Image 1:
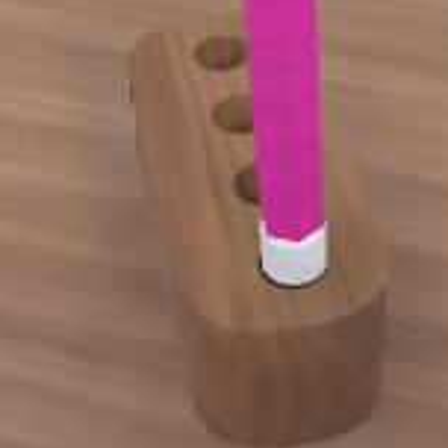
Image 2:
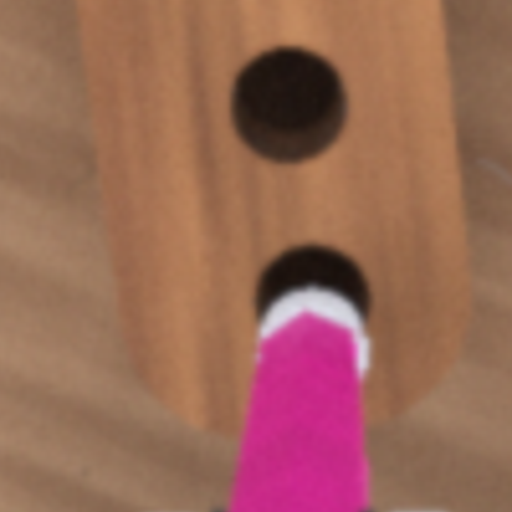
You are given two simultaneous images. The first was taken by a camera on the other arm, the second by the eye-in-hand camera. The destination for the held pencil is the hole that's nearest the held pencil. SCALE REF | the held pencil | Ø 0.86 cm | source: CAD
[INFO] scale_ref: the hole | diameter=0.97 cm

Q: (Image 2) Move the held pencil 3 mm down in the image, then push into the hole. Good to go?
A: Not yet. That move goes the wrong way. Shift the held pencil 3 mm up in the image. Then push it straight in.
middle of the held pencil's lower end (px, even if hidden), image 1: (294, 266)
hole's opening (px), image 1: (292, 262)
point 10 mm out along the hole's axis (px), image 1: (291, 211)
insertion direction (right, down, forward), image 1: [0.09, 0.74, 0.67]
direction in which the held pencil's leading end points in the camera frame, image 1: [0.11, 0.75, 0.66]
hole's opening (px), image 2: (312, 301)
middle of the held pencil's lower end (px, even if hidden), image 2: (312, 339)
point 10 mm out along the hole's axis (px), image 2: (314, 326)
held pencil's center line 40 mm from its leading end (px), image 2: (304, 465)
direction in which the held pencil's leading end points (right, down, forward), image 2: [0.03, -0.16, 0.99]
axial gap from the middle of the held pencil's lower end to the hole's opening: 2 mm
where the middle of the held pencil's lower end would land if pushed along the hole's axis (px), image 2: (312, 333)
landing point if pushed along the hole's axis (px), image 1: (294, 277)
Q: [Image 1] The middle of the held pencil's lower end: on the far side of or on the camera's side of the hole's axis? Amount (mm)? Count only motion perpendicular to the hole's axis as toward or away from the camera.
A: camera's side, 3 mm
